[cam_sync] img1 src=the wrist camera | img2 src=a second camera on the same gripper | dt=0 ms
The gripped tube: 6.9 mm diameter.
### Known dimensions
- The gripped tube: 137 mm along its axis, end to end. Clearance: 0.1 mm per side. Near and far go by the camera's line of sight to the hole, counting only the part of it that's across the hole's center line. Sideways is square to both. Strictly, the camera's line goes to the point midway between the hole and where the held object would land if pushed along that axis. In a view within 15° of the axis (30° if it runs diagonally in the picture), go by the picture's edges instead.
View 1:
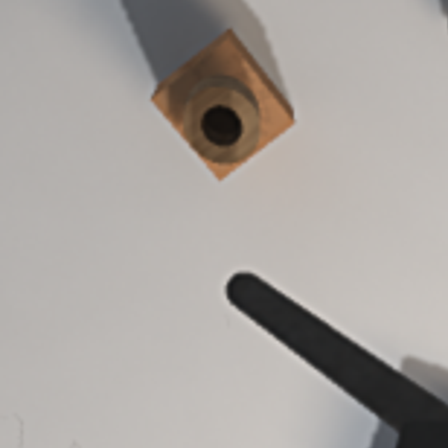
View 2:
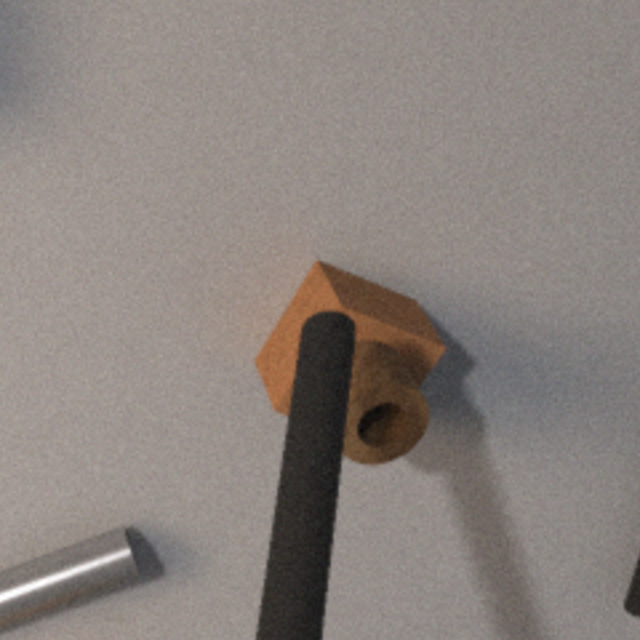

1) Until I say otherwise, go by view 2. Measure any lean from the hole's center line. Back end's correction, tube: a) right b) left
a

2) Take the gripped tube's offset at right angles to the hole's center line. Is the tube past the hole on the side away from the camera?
No

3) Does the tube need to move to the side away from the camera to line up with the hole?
Yes

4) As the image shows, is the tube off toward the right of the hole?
No

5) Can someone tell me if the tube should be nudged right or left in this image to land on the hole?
It should be nudged right.

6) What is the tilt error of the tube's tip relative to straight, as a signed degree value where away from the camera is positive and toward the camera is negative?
-3°

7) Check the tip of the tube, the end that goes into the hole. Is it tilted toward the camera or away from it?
Toward the camera
